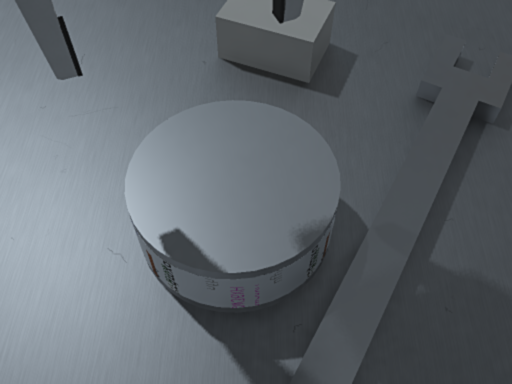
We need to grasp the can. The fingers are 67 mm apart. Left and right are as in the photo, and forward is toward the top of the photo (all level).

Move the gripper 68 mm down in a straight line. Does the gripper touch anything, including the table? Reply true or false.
true
